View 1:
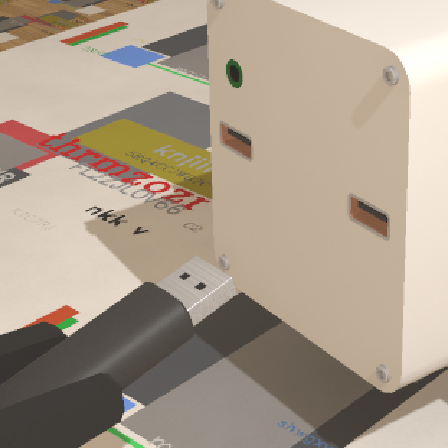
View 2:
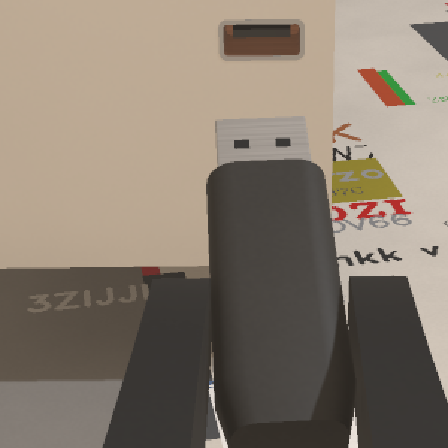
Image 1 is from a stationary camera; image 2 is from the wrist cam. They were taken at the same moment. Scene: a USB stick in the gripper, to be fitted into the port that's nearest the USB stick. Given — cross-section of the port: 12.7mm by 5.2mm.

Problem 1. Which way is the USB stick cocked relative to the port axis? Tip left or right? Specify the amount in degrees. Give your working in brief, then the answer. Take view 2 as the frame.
Tip at (260, 131)
50 mm back along its center line: (288, 425)
If it were straight, that would be at (255, 327)
The difference has a component of 37.4 px right
At about 10.1 px/mm, that's 37.4 / 10.1 = 3.7 mm
Its tail end leans asin(3.7 / 50) = 4° that way, so its tip points left
So: left, 4°
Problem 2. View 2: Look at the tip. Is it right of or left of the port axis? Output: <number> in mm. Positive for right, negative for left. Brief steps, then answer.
Tip at (260, 131), port at (261, 40)
Gap along the axis ≈ 40.5 mm
Pushed straight in, it lands at (262, 39)
Its miss has a component of 0.9 px right
Scale that way ≈ 6.03 px/mm
Offset = 0.9 / 6.03 = 0.1 mm
So: +0.1
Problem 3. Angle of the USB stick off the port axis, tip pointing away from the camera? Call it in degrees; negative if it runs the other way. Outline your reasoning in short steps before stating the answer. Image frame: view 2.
If it were straight, the USB stick would be seen about 21° from end-on
It's seen about 37° from end-on
Its tail end leans 37 - 21 = 16° farther from the camera, so its tip points closer to the camera
So: -16
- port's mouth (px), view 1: (368, 216)
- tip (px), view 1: (216, 274)
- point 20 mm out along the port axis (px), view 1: (296, 243)
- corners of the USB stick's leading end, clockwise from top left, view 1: (196, 254), (232, 276), (238, 294), (201, 271)
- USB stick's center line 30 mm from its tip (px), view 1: (97, 361)
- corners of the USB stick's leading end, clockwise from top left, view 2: (214, 119), (305, 115), (304, 142), (216, 146)
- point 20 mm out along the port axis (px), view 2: (260, 80)
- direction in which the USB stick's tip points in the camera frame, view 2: [-0.07, -0.75, 0.66]
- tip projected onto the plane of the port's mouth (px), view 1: (369, 216)
